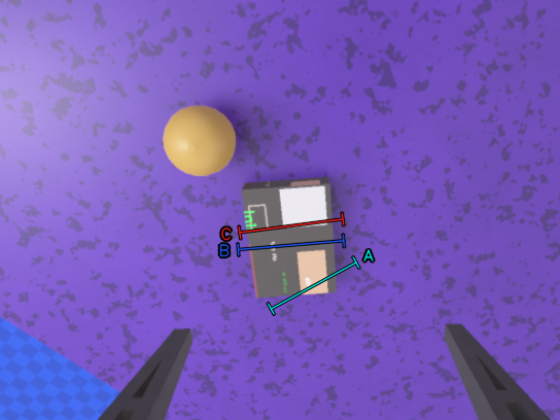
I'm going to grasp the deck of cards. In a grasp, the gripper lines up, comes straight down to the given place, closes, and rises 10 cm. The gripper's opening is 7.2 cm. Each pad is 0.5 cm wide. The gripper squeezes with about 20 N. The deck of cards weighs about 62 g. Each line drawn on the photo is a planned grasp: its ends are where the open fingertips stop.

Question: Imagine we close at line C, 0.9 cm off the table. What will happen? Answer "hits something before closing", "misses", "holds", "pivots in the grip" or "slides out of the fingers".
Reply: holds
